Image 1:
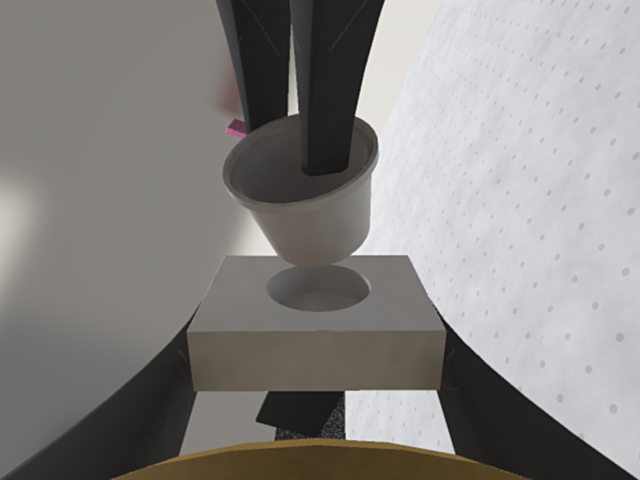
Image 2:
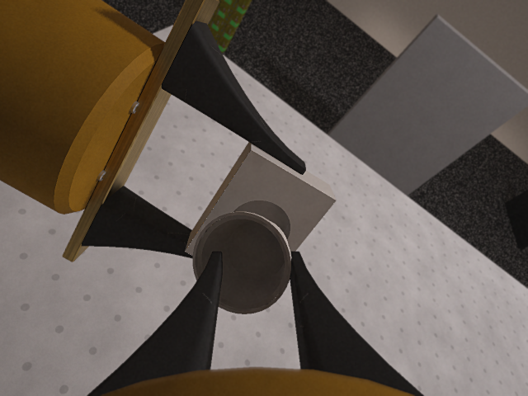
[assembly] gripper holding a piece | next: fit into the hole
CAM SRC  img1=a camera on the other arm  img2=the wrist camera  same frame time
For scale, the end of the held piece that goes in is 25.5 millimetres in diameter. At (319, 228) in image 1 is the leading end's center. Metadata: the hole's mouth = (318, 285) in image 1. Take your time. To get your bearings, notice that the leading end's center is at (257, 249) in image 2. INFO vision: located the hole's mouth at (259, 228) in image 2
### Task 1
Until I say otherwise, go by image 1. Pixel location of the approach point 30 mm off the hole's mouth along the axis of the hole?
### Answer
(318, 173)
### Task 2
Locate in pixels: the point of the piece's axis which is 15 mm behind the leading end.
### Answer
(306, 181)
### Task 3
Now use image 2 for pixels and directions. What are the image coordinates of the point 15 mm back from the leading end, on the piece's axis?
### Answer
(246, 258)
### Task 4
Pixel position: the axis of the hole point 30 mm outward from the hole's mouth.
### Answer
(259, 272)
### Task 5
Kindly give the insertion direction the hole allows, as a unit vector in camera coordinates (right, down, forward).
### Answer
[-0.01, -0.43, 0.90]
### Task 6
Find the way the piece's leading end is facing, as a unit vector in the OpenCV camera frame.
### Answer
[0.23, -0.03, 0.97]
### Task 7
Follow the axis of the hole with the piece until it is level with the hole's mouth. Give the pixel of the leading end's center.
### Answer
(256, 228)
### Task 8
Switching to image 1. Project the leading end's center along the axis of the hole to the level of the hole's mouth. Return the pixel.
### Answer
(319, 286)
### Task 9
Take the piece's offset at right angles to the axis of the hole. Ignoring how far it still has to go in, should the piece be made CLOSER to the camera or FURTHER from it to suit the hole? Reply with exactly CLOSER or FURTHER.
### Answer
FURTHER
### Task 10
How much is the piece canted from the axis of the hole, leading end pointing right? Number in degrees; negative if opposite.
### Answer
+11
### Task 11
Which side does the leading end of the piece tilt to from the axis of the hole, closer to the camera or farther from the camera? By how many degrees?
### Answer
25 deg farther
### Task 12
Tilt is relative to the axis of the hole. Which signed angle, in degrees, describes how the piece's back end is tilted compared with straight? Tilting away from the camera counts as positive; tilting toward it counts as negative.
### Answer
-25°
